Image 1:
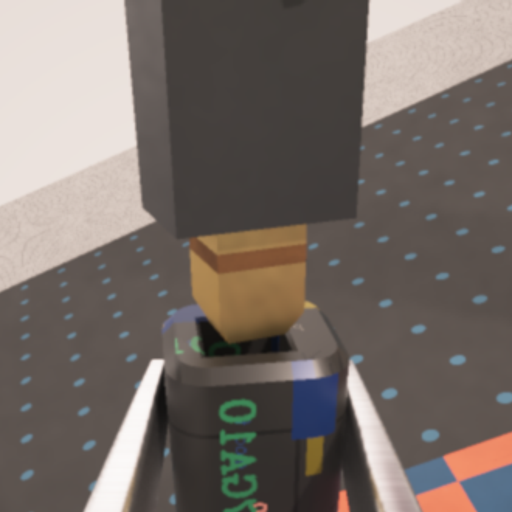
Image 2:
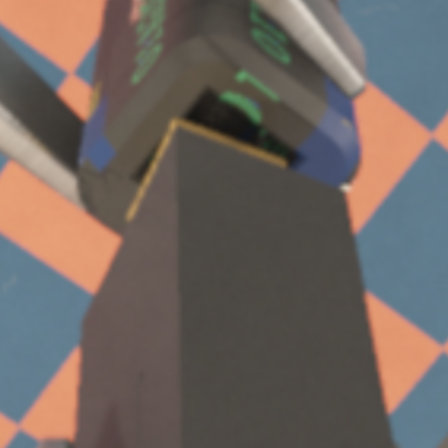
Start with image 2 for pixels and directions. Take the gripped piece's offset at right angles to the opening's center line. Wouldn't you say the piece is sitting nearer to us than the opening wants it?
Yes
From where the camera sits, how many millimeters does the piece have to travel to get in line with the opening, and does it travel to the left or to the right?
1.7 mm, to the right
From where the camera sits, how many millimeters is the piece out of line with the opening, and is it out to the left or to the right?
1.7 mm, to the left
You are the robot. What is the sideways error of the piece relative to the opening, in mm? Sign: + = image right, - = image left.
-1.7 mm
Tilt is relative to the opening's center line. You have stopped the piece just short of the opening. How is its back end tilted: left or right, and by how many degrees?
Right, 2°
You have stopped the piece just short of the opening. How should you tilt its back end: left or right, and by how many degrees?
Left, 2°
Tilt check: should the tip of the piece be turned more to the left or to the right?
right
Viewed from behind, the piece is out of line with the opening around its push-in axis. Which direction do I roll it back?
Clockwise
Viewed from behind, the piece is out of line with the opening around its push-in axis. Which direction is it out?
Counterclockwise
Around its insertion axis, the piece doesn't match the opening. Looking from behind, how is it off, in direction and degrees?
Counter-clockwise by 14°
